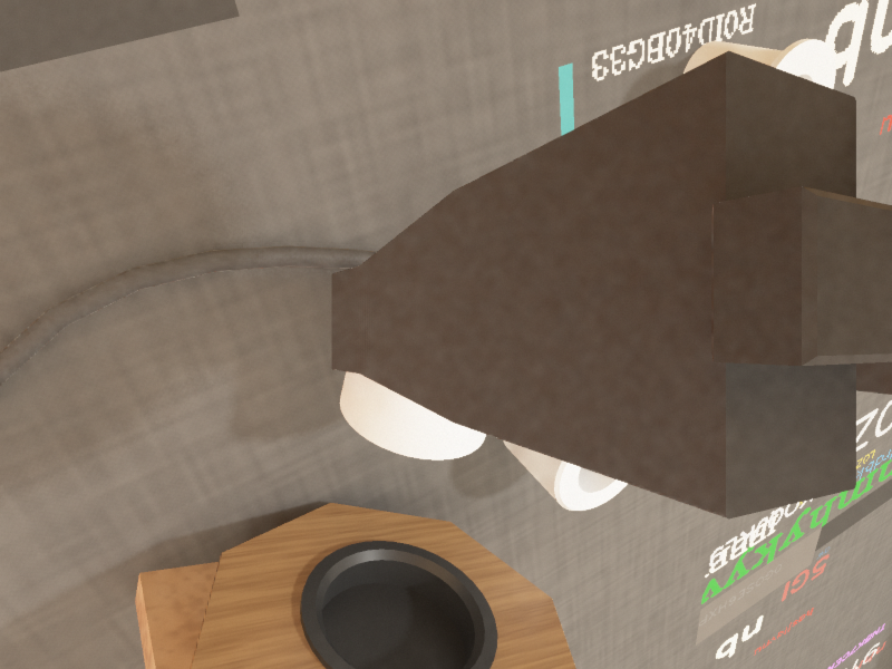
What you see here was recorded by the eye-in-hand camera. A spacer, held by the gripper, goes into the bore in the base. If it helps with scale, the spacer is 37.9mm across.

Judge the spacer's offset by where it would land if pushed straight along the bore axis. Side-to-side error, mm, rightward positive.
-12.8 mm
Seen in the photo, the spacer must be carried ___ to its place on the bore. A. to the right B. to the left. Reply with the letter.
A
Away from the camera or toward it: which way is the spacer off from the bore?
away
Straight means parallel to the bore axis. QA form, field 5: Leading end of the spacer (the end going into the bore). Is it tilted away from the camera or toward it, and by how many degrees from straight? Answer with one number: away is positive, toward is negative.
3°
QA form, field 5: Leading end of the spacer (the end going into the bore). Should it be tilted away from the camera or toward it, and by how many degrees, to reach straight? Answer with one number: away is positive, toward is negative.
-3°
